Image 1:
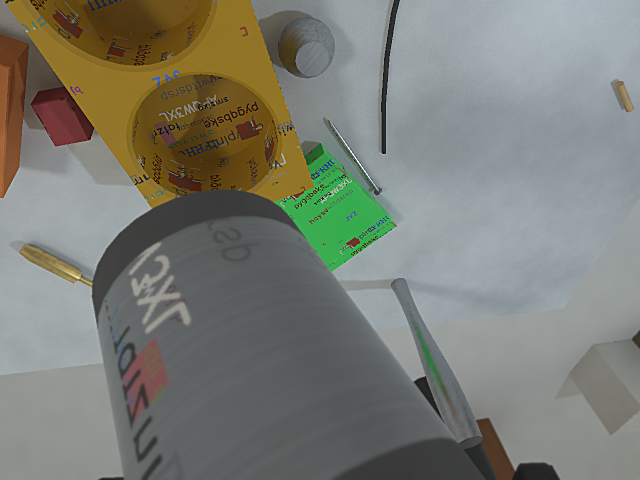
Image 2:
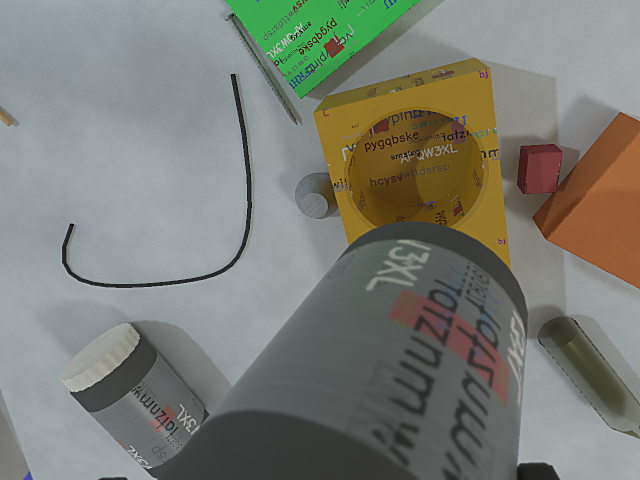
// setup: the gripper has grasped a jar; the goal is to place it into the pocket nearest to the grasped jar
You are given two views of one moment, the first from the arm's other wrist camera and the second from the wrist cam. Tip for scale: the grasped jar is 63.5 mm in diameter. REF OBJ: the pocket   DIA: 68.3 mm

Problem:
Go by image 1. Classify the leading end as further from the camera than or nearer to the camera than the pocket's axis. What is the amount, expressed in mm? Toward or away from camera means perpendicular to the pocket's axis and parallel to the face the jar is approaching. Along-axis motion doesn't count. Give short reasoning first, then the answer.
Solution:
Image 1: leading end at [205, 274], pocket at [207, 146]
Image 2: leading end at [423, 306], pocket at [414, 179]
Let g be the gap along the axis, d the offset away from image 1's camera, and s the offset to the right in image 1
s ≈ -2.3 mm
In image 1 it looks 38.9 mm out along the axis: 0.5 g + 0.87 d + 0.01 s = 38.9
In image 2 it looks 42.1 mm out along the axis: 0.34 g - 0.89 d - 0.3 s = 42.1
Solving: g = 95.4 mm, d = -10.1 mm
Answer: 10.1 mm nearer
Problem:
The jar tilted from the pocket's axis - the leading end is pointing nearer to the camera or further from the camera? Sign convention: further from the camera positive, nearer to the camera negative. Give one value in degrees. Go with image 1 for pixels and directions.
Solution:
3
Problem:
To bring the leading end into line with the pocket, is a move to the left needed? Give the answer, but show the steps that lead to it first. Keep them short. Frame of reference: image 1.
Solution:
Leading end at [205, 274], pocket at [207, 146]
Gap along the axis ≈ 95.2 mm
Pushed straight in, it lands at [202, 126]
Its miss has a component of 5.0 px to the left
Scale that way ≈ 2.19 px/mm
Offset = 5.0 / 2.19 = 2.3 mm
Answer: No
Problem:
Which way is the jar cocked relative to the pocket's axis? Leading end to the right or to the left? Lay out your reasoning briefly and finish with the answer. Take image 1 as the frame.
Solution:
Leading end at [205, 274]
50 mm back along its center line: [266, 411]
If it were straight, that would be at [208, 431]
The difference has a component of 58.9 px to the right
At about 4.4 px/mm, that's 58.9 / 4.4 = 13.4 mm
Its back end leans asin(13.4 / 50) = 16° that way, so its leading end points to the left
Answer: Left
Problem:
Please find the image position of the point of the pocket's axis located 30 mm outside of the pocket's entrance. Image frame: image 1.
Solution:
[209, 181]
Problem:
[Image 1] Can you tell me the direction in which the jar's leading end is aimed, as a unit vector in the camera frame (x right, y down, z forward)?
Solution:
[-0.46, -0.59, 0.66]
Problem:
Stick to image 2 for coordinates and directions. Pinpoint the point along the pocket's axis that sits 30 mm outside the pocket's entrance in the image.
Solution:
[416, 201]
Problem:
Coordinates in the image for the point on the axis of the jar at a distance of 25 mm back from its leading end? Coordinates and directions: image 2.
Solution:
[402, 354]
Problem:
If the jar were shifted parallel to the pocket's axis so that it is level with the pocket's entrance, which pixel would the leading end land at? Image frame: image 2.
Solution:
[414, 198]
